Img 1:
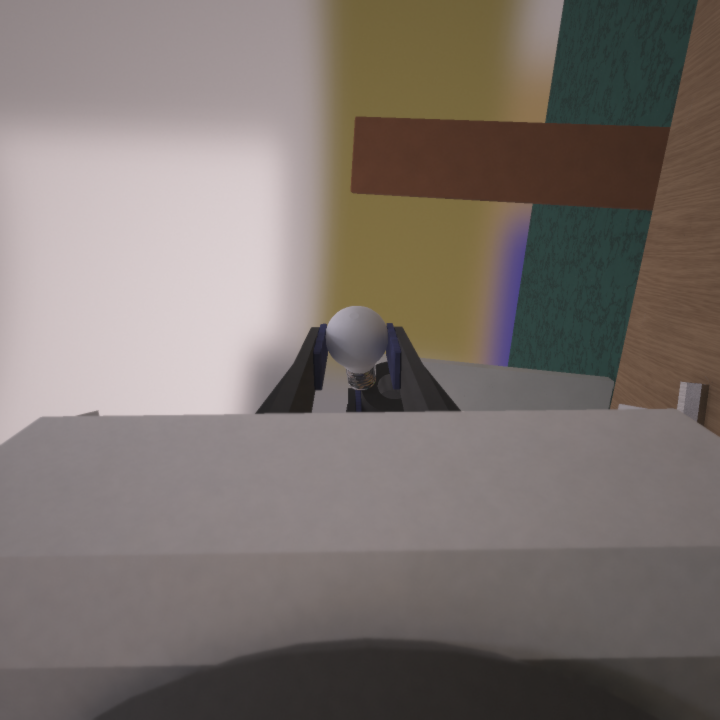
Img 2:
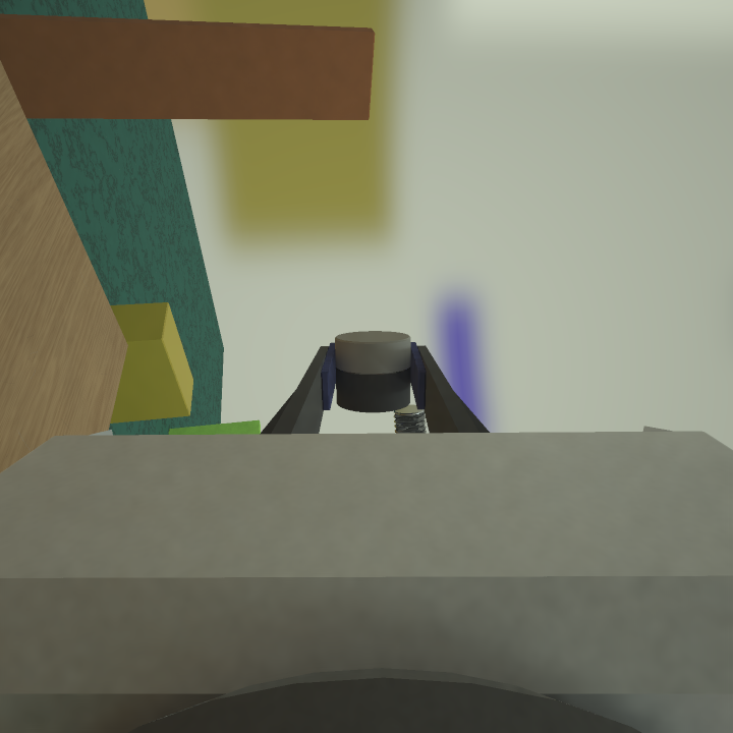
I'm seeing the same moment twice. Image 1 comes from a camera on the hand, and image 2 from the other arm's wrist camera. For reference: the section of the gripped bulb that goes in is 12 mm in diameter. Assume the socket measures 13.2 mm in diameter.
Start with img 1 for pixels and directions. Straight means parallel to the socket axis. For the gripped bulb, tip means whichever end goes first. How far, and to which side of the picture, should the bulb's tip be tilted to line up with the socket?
4° to the left
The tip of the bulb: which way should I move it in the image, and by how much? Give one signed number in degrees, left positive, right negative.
4°
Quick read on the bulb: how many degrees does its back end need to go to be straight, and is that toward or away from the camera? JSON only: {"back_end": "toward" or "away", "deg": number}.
{"back_end": "away", "deg": 2}
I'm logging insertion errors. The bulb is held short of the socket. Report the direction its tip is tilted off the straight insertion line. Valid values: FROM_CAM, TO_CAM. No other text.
FROM_CAM
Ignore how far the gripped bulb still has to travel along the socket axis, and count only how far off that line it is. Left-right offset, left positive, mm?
13.1 mm
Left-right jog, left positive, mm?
-13.1 mm
